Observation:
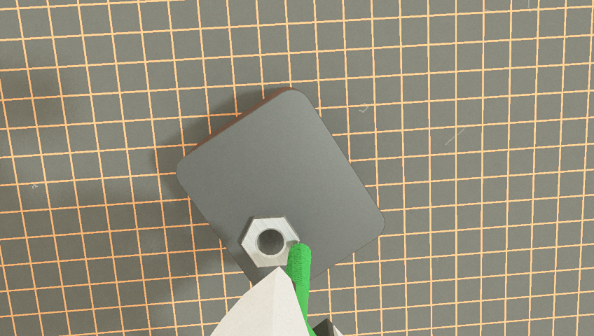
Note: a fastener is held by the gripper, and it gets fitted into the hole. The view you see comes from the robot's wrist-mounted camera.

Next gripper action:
Swing the fastener's rear end 7° right and 5° to the near side, pivoting on its tip. Shift the fastener 9.8 mm left and 3.4 mm to the near side. Then slide it straight in.
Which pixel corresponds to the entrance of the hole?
(270, 243)
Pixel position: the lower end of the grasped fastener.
(300, 253)
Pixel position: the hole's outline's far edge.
(272, 255)
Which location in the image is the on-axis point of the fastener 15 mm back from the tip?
(297, 274)
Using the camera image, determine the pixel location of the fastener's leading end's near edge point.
(299, 243)
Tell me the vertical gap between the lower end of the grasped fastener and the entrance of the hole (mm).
4.2
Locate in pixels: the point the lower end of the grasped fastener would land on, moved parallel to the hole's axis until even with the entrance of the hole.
(299, 249)
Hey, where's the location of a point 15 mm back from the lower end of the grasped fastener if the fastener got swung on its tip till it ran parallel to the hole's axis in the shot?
(303, 270)
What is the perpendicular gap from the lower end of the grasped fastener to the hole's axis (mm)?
10.4
